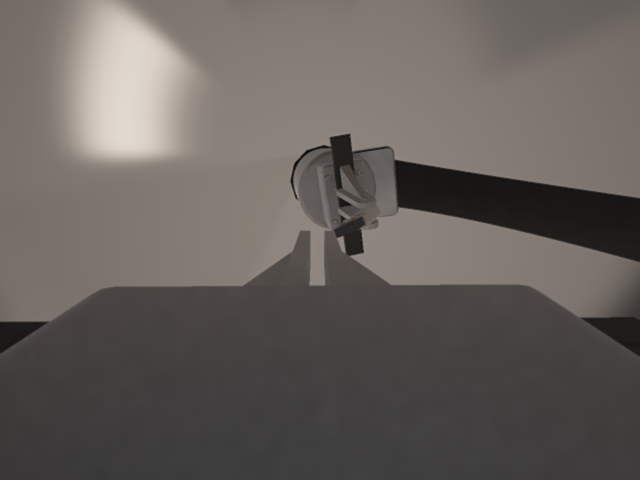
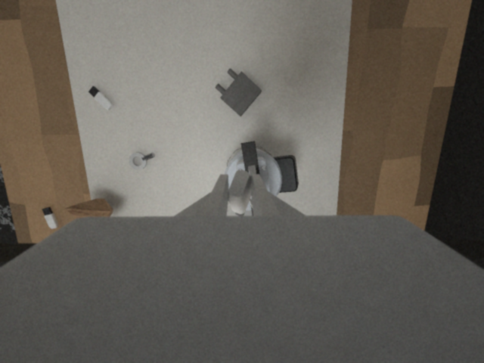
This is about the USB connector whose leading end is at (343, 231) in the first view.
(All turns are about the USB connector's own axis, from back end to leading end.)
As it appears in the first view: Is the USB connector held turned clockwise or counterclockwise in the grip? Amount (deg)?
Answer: 20° counterclockwise
